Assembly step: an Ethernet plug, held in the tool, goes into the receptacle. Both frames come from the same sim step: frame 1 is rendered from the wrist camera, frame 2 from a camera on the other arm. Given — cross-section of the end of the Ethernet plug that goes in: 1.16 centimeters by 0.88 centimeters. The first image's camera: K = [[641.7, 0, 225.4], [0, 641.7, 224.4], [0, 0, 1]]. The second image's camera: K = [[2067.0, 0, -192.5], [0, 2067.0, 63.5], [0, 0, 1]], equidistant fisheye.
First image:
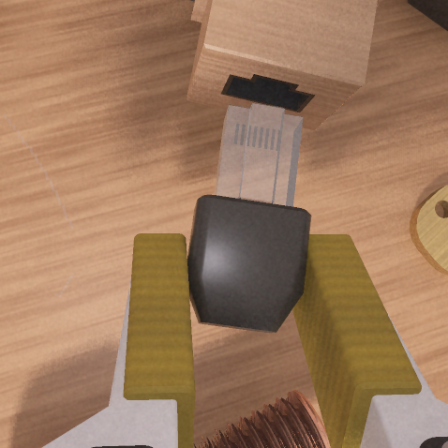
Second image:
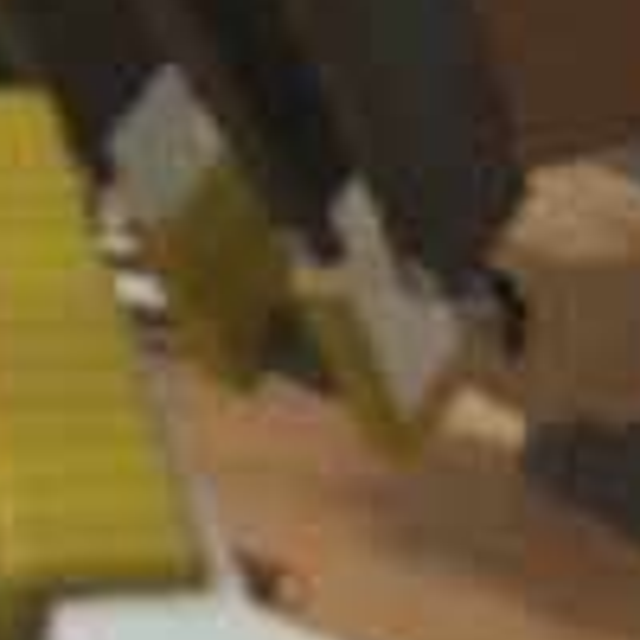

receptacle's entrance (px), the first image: (266, 94)
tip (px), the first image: (262, 117)
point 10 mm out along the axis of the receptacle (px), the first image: (255, 154)
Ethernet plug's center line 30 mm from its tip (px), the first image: (239, 306)
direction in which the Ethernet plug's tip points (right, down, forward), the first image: [0.13, -0.97, 0.19]
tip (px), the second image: (471, 317)
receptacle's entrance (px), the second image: (490, 314)
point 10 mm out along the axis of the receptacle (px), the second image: (439, 325)
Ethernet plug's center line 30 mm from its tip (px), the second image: (314, 349)
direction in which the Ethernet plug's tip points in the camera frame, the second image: [0.85, -0.05, 0.52]
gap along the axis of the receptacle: 4 mm
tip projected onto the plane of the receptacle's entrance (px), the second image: (491, 313)
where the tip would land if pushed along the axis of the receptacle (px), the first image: (266, 94)
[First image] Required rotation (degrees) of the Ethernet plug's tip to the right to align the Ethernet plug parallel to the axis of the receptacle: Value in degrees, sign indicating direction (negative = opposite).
3
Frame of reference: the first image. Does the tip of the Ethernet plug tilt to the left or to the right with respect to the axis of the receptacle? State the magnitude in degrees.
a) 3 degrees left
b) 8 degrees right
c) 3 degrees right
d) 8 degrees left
a
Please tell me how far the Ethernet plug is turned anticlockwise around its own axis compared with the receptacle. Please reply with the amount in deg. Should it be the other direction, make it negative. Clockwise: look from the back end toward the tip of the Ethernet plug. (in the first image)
4
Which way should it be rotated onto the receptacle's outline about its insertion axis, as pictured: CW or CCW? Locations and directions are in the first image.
CW
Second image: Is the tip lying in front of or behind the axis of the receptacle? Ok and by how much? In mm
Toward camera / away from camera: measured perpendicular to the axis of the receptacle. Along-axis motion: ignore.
0 mm
